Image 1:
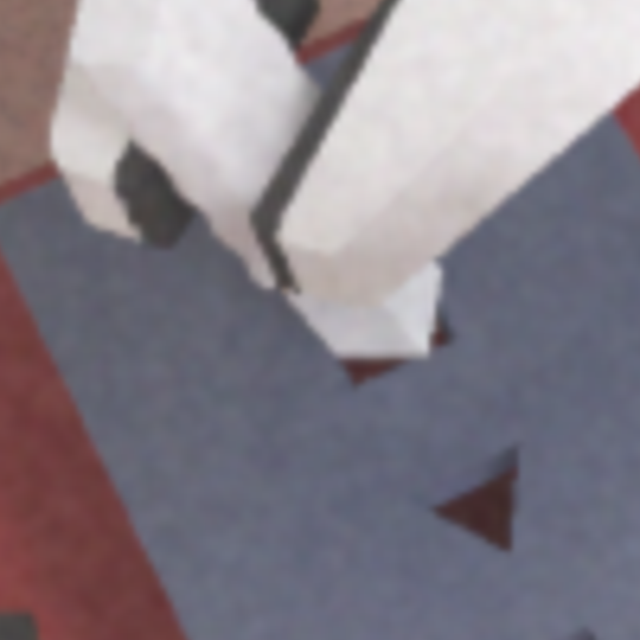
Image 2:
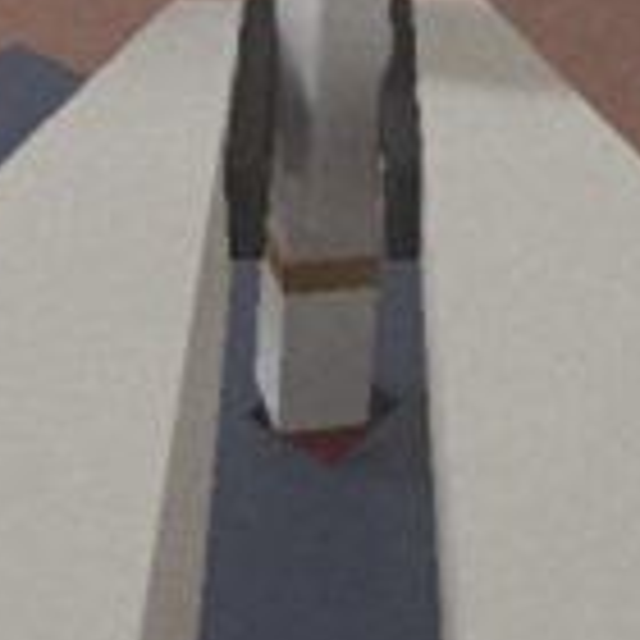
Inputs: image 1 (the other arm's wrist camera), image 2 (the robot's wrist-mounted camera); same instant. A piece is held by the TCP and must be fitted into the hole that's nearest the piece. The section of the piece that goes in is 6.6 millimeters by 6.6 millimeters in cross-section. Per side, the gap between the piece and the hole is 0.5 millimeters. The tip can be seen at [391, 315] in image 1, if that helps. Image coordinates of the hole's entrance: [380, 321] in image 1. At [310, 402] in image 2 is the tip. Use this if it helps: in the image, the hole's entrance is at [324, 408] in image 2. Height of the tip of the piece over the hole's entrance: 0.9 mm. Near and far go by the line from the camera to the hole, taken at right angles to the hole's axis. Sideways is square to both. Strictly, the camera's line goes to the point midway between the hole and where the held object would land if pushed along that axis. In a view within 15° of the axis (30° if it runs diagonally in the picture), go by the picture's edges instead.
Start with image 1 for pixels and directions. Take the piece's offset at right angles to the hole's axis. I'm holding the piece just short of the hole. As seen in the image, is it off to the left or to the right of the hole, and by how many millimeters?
To the right, 1 mm
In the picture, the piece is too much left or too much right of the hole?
Too much right
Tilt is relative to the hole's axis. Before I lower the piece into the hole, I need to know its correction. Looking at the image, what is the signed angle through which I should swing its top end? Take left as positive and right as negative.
-9°
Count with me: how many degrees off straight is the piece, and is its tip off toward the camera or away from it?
3 degrees, away from the camera.
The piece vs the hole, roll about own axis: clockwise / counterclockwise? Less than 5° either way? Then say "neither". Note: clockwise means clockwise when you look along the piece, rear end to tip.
clockwise
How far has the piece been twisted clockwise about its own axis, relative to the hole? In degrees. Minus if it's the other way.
+36
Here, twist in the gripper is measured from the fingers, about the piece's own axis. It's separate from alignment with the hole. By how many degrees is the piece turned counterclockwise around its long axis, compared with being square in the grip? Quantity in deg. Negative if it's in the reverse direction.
+16
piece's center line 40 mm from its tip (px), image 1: [157, 20]
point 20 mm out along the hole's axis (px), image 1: [315, 157]
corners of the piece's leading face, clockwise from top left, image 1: [355, 272], [442, 273], [427, 358], [339, 357]
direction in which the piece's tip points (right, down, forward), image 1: [0.18, 0.38, 0.91]
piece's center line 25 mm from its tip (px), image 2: [328, 78]
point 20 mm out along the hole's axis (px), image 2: [315, 177]
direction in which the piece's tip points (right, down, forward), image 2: [-0.06, 0.96, 0.28]
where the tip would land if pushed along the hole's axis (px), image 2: [311, 411]
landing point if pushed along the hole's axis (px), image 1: [393, 322]
